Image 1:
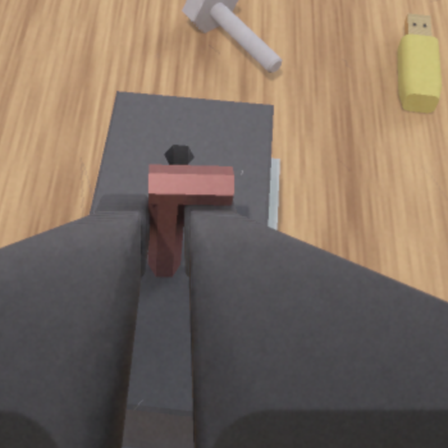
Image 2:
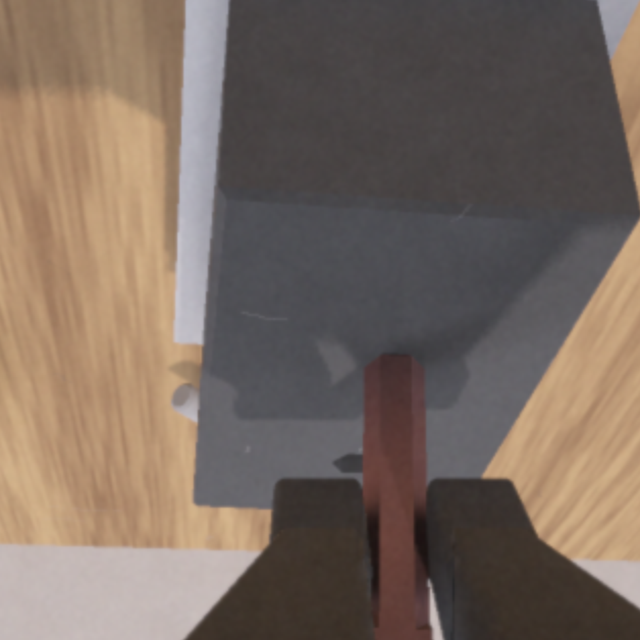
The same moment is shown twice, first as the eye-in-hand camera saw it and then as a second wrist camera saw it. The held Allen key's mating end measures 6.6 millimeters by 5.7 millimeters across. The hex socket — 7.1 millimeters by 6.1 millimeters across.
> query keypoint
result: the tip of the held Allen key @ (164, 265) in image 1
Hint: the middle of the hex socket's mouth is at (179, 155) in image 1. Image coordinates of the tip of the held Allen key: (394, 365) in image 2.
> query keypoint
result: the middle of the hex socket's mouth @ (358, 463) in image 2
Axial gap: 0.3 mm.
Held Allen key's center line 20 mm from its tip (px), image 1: (166, 216)
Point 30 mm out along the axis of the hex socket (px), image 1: (179, 65)
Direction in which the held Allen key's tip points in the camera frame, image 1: [-0.04, 0.57, 0.82]
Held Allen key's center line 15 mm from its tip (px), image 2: (394, 494)
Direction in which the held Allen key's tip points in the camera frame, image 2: [0.04, -0.80, 0.60]
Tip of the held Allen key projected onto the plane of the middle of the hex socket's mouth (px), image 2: (394, 363)
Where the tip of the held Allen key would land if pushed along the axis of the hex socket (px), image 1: (164, 265)

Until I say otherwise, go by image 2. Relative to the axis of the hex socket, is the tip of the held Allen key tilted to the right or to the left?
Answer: Right

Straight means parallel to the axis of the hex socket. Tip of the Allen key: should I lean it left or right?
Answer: Left.

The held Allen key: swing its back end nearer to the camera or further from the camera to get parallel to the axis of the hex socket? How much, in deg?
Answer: 1 degree further

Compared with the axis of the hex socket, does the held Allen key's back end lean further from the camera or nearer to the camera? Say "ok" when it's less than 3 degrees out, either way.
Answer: ok

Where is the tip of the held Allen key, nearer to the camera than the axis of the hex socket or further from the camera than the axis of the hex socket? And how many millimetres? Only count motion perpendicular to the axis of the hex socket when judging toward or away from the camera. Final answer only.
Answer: 27.6 mm nearer

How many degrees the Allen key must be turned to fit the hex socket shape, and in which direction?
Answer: 7° clockwise

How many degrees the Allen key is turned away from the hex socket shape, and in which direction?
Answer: 7° counterclockwise

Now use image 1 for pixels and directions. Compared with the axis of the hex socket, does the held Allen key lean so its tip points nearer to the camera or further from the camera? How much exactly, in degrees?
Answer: 1 degree further
